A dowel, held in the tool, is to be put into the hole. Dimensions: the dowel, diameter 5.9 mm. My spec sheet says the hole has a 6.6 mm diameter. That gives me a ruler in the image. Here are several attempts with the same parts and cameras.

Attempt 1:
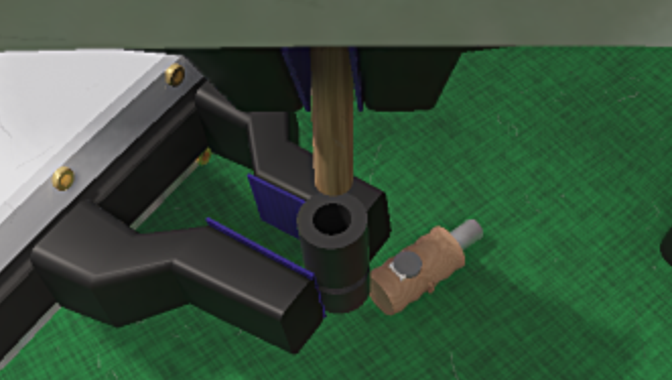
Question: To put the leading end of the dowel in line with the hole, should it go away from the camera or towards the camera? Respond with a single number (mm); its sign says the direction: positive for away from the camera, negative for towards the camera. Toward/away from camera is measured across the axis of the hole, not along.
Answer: 1.5
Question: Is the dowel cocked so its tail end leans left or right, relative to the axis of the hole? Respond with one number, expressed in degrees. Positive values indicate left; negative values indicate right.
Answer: -3

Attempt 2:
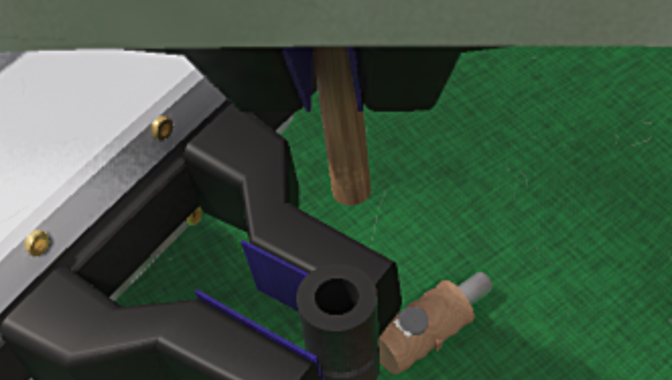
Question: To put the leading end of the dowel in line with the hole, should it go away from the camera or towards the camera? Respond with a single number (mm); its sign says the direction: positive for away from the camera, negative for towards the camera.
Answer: -15.3
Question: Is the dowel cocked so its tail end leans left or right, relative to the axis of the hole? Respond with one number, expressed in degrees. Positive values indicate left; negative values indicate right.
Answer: 2
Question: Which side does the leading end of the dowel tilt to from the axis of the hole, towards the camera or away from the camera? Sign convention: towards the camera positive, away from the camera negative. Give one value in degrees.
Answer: 2

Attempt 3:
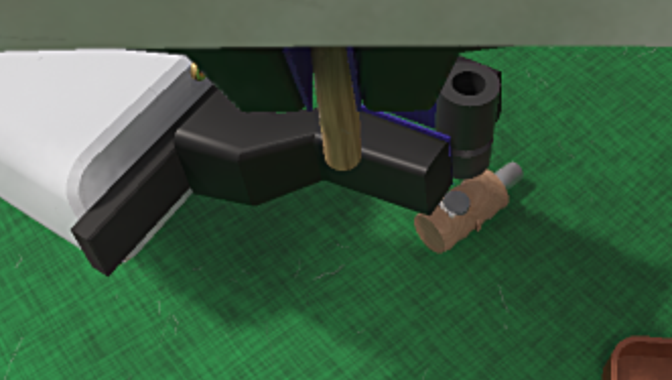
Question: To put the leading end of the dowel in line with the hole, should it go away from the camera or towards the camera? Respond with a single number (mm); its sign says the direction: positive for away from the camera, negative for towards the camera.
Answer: 27.3
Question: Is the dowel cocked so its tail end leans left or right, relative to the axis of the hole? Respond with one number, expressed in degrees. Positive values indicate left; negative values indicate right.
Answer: -1
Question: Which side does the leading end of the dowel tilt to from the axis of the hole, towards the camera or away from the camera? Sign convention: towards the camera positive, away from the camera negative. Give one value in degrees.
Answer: -12

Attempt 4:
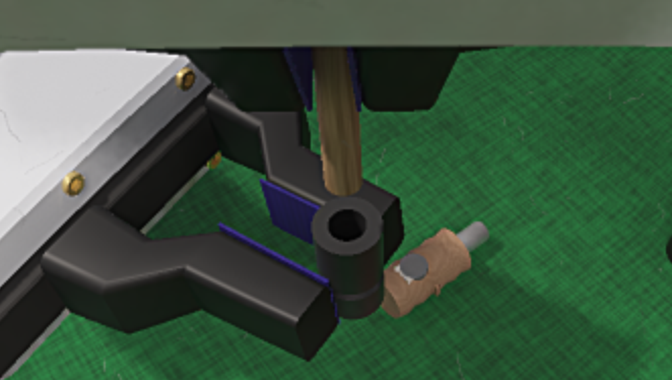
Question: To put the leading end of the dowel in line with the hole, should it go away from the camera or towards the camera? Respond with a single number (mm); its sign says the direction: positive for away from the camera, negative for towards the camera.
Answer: 0.0
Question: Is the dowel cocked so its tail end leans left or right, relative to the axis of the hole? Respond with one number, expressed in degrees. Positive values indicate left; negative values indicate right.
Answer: 0
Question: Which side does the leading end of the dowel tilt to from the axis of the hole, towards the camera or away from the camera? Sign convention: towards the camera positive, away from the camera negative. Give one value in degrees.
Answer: 0
